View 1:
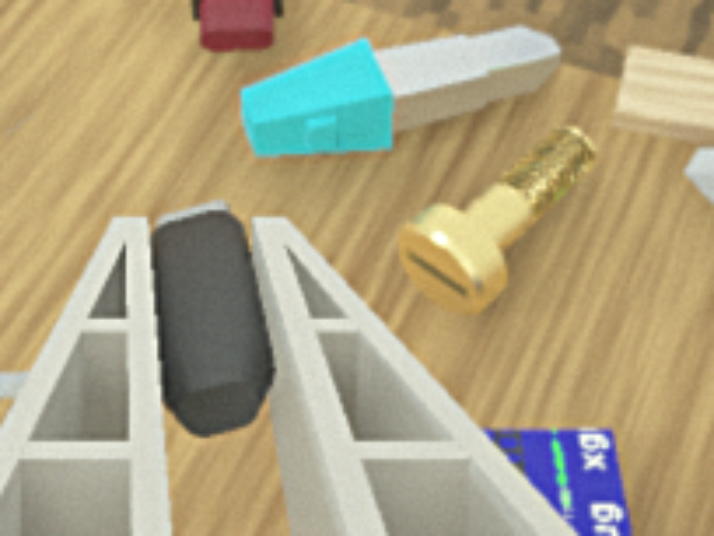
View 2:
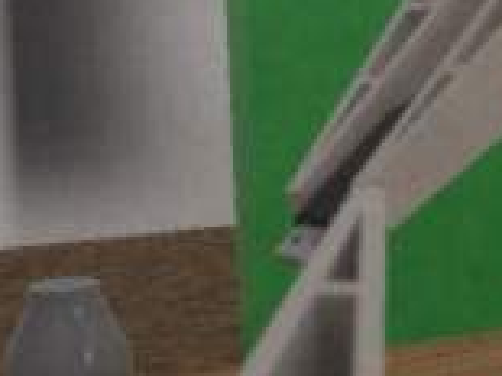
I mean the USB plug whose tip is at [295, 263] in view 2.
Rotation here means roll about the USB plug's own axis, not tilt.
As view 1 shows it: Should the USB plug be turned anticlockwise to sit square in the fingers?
No
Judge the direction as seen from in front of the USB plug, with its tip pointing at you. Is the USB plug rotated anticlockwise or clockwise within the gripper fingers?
Clockwise
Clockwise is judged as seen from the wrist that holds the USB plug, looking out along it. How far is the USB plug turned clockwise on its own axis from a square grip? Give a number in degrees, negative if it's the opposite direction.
-17
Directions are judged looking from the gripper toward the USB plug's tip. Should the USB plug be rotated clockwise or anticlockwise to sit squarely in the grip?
Clockwise
